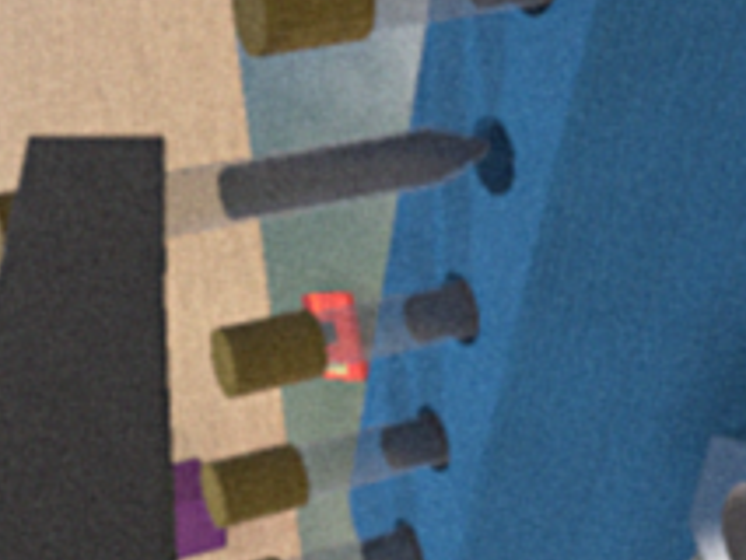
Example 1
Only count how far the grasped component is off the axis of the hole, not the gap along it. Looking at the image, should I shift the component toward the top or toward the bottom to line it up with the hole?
Shift it toward the bottom of the image.
